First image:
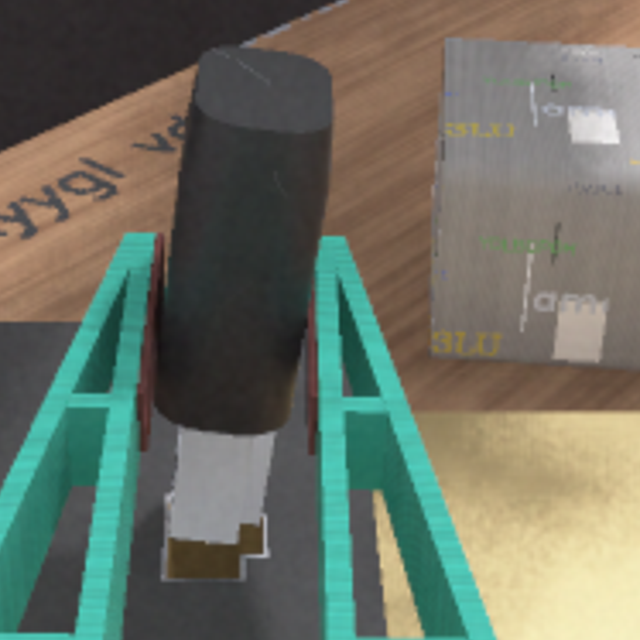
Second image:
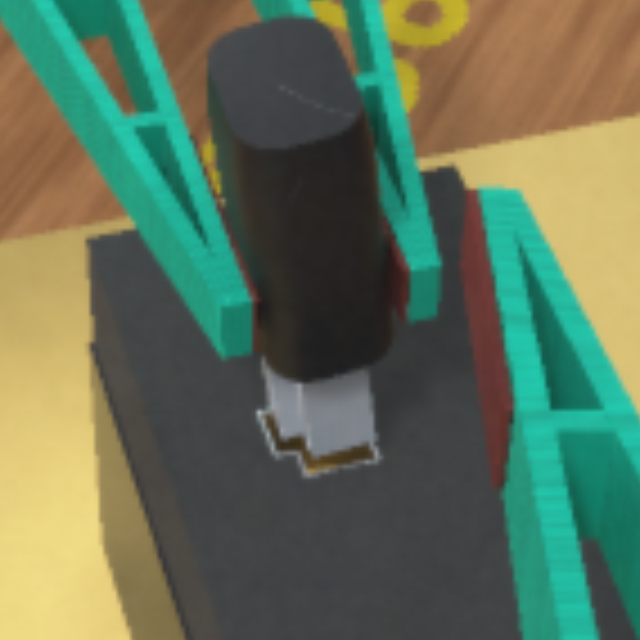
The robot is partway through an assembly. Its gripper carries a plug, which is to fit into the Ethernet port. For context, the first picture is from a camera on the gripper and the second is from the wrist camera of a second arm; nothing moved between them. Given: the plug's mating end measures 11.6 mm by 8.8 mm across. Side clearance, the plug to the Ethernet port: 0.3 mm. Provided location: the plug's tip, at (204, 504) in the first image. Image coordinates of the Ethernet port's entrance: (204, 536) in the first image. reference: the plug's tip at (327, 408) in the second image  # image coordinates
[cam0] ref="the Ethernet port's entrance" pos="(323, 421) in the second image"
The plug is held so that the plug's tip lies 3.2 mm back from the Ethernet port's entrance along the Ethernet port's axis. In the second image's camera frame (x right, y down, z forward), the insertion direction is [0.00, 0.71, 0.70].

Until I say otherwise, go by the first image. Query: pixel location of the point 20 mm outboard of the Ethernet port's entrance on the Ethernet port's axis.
(203, 371)
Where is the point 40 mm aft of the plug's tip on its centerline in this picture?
(256, 146)
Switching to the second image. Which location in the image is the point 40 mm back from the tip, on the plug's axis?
(289, 126)
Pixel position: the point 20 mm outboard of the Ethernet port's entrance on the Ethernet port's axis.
(329, 285)
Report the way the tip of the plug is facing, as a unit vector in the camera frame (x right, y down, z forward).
[0.11, 0.68, 0.73]
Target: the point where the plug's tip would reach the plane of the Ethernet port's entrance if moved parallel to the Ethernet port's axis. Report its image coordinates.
(327, 428)
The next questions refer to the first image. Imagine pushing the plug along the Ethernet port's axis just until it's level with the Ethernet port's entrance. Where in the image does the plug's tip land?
(204, 529)
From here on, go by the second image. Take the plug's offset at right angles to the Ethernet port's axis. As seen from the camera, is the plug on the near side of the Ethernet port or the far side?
near
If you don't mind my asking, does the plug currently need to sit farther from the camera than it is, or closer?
farther
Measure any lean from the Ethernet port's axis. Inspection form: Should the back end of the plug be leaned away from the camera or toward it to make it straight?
The back end should be leaned 2.7° away from the camera.
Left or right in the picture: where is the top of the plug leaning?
Left
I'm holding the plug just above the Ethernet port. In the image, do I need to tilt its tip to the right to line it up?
No
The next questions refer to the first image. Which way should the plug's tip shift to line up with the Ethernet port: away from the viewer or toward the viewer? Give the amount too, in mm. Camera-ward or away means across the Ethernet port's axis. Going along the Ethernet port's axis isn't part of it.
toward, 1.0 mm
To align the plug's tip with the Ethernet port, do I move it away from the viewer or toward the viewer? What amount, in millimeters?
toward, 1.0 mm
